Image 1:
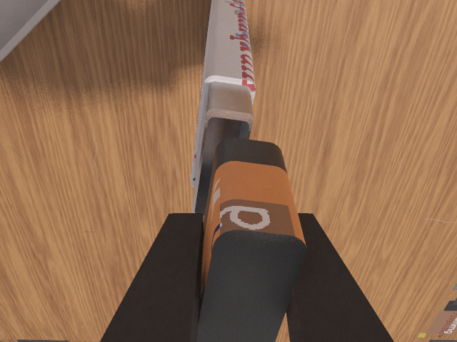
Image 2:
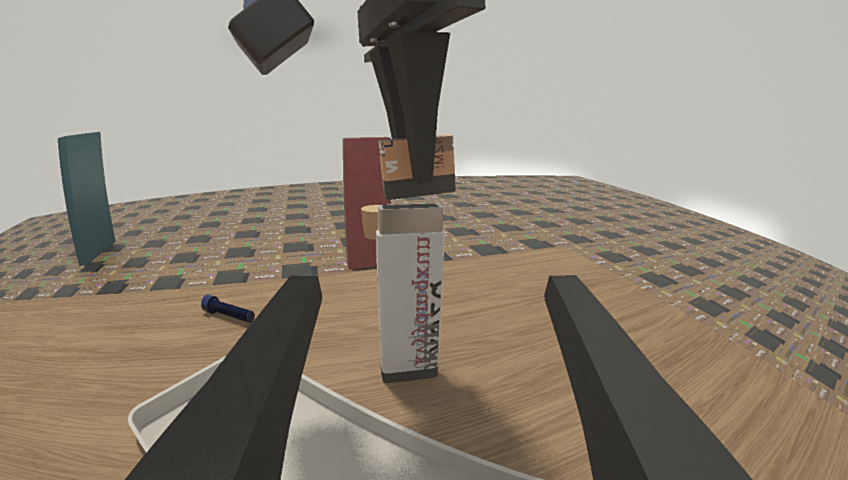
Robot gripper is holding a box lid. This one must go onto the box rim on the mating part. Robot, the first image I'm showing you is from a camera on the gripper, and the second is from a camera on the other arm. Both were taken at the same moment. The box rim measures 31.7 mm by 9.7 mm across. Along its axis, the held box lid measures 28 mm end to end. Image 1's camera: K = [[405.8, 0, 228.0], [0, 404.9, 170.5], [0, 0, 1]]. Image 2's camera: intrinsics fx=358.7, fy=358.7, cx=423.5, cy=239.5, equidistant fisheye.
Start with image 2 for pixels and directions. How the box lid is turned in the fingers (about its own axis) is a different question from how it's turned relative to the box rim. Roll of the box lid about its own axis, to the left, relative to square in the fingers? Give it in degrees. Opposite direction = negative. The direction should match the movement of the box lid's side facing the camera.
9
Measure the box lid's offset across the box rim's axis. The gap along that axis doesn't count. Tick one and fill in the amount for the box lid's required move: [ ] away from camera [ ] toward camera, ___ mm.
Toward camera, 5.8 mm
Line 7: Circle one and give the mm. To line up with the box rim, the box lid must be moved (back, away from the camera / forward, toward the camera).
Forward, toward the camera, 5.8 mm
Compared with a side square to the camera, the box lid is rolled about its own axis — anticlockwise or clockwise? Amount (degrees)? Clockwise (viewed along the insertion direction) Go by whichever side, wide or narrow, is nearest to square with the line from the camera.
anticlockwise, 11°
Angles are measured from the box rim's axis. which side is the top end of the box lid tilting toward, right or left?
left
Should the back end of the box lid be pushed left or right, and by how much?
Right, 5°
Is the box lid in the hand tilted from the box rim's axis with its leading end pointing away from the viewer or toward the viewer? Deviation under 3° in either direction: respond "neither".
neither
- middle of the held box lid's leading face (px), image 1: (236, 209)
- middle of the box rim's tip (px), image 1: (219, 172)
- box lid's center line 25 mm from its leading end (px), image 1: (241, 298)
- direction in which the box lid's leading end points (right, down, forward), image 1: [-0.02, -0.54, 0.84]
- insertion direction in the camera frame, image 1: [0.00, -0.61, 0.79]
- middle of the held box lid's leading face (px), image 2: (419, 193)
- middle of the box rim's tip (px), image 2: (410, 206)
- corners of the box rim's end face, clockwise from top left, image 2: (377, 205), (438, 203), (444, 207), (379, 209)
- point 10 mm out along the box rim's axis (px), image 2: (410, 186)
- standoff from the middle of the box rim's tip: 5.4 mm
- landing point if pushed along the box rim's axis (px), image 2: (419, 203)
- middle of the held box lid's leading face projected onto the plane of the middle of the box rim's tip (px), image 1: (236, 193)
